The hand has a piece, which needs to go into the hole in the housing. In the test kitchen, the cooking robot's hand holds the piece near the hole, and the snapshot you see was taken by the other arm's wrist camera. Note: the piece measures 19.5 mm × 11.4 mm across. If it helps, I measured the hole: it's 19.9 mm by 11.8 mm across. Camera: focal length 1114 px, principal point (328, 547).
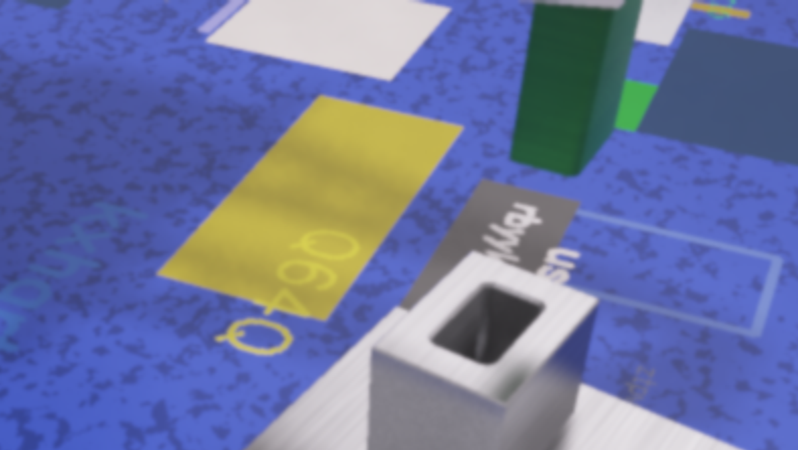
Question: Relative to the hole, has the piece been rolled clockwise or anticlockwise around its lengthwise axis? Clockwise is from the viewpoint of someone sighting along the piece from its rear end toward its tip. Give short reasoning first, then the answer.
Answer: Across its tip, its midline runs from (528, 134) to (597, 153)
Matched to the hole, that would run from (530, 133) to (595, 154)
So it's rolled about 7° anticlockwise
Answer: anticlockwise
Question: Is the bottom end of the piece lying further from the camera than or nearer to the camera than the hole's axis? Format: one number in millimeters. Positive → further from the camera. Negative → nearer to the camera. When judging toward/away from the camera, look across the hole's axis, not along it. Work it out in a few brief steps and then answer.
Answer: Tip at (562, 143), hole at (488, 321)
Gap along the axis ≈ 26.2 mm
Pushed straight in, it lands at (538, 283)
Its miss has a component of 44.7 px further from the camera
Scale that way ≈ 3.52 px/mm
Offset = 44.7 / 3.52 = 12.7 mm
Answer: 12.7
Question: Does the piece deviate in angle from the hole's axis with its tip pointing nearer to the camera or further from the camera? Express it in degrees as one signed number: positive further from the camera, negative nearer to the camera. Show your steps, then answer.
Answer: If it were straight, the piece would be seen about 62° from end-on
It's seen about 65° from end-on
Its rear end leans 65 - 62 = 3° further from the camera, so its tip points nearer to the camera
Answer: -3
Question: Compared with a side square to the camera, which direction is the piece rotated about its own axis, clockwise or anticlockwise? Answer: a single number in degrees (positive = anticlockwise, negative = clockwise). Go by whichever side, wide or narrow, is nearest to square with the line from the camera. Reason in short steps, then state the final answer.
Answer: Across its tip, its midline runs from (528, 134) to (597, 153)
Square to the camera, that would run from (526, 138) to (599, 149)
So it's rolled about 15° clockwise
Answer: -15
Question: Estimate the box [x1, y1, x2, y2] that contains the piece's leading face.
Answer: [505, 111, 616, 179]
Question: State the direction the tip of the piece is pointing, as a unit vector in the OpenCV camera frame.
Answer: [-0.04, 0.69, 0.72]
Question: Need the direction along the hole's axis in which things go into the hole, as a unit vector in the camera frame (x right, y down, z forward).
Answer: [0.00, 0.66, 0.75]
